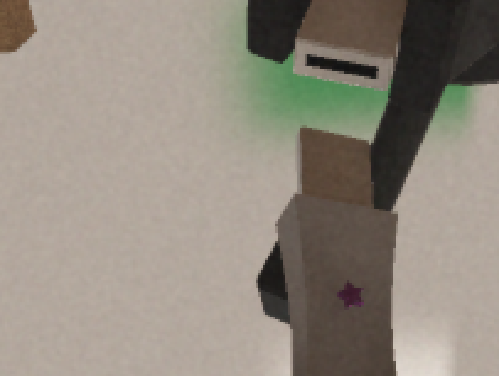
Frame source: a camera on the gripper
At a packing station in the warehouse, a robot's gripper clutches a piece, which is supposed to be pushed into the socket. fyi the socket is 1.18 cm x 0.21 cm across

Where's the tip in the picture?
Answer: (332, 137)
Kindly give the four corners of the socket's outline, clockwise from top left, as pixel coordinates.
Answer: (306, 53), (378, 67), (376, 79), (305, 65)
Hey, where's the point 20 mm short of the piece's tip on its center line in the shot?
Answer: (337, 250)
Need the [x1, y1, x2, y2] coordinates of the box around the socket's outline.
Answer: [305, 53, 378, 79]
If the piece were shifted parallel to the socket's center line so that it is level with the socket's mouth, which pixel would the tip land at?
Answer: (352, 82)
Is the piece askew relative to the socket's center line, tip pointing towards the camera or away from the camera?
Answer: Towards
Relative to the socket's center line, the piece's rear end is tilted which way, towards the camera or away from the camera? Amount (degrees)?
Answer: 8° away
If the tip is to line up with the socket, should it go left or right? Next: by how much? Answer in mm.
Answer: 2.5 mm left
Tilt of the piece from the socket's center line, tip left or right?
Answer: Left
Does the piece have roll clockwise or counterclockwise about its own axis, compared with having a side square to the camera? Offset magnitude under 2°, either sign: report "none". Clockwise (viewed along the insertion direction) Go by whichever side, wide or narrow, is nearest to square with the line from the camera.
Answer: Clockwise
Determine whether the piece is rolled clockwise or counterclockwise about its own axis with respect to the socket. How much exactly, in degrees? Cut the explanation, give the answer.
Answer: 19° clockwise
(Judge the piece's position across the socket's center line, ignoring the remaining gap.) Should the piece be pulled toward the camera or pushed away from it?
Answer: pulled
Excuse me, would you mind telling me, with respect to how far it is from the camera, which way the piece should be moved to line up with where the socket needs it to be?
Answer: Nearer the camera
